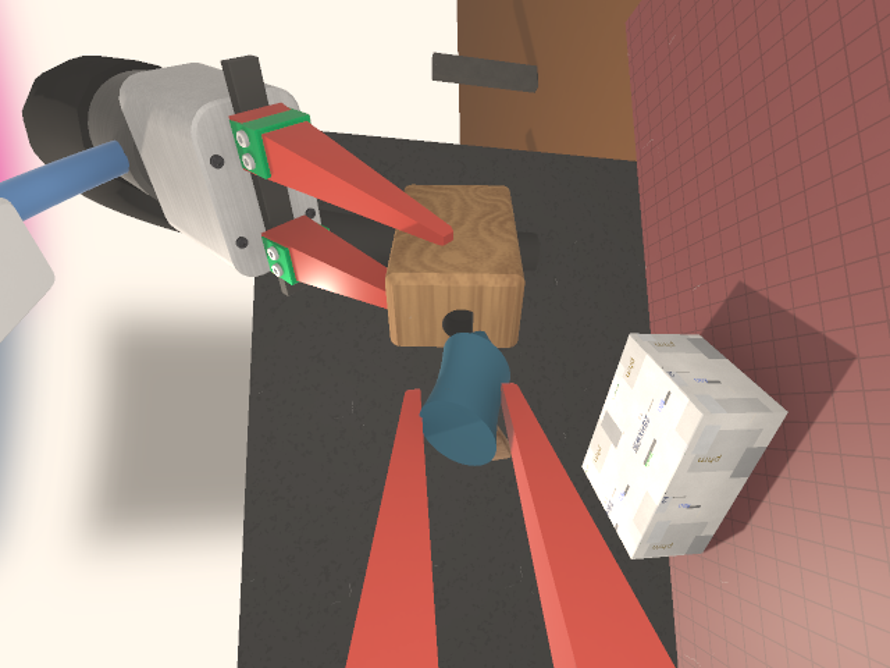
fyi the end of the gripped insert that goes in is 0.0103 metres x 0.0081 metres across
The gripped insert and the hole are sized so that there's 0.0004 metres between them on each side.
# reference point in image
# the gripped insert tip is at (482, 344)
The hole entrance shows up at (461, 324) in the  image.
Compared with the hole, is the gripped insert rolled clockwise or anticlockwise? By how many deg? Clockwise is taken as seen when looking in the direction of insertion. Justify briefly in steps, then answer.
Across its tip, its midline runs from (470, 348) to (494, 341)
Matched to the hole, that would run from (468, 342) to (496, 346)
So it's rolled about 30° anticlockwise
So: anticlockwise, 30°

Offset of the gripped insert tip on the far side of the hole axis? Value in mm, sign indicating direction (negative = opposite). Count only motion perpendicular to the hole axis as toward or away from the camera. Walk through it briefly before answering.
Tip at (482, 344), hole at (461, 324)
Gap along the axis ≈ 6.6 mm
Pushed straight in, it lands at (481, 329)
Its miss has a component of 5.2 px further from the camera
Scale that way ≈ 2.69 px/mm
Offset = 5.2 / 2.69 = 1.9 mm
So: 1.9

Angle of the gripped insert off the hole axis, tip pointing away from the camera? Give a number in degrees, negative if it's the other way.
2

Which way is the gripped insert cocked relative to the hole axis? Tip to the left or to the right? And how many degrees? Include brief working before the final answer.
Tip at (482, 344)
30 mm back along its center line: (459, 427)
If it were straight, that would be at (486, 431)
The difference has a component of 26.3 px to the left
At about 4.34 px/mm, that's 26.3 / 4.34 = 6.1 mm
Its back end leans asin(6.1 / 30) = 12° that way, so its tip points to the right
So: right, 12°

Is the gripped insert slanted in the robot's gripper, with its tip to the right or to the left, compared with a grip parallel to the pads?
right
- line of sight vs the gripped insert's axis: 41°
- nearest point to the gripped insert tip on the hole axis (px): (461, 339)
